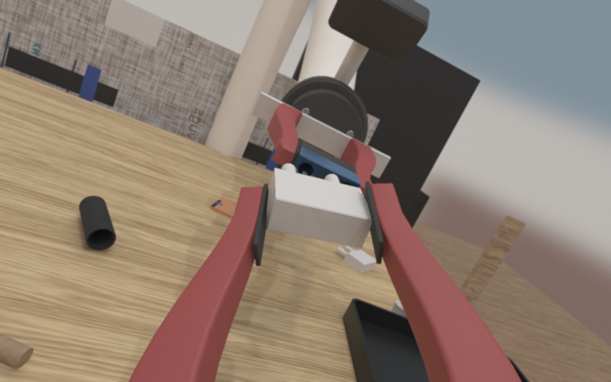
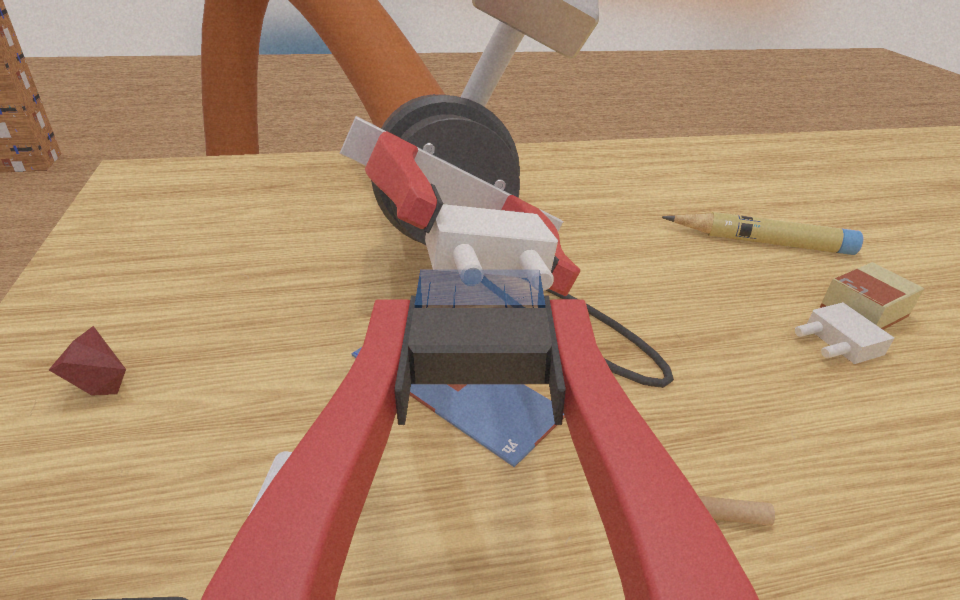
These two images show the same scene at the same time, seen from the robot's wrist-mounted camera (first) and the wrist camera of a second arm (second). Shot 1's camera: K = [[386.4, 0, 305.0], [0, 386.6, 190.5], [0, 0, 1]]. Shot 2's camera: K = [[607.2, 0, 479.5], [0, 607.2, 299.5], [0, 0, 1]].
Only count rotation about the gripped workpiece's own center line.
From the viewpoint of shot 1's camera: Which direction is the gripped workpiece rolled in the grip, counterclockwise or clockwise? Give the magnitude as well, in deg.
clockwise, 19°
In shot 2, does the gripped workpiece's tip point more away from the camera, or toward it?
toward
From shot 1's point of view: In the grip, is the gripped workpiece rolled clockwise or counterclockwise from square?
clockwise
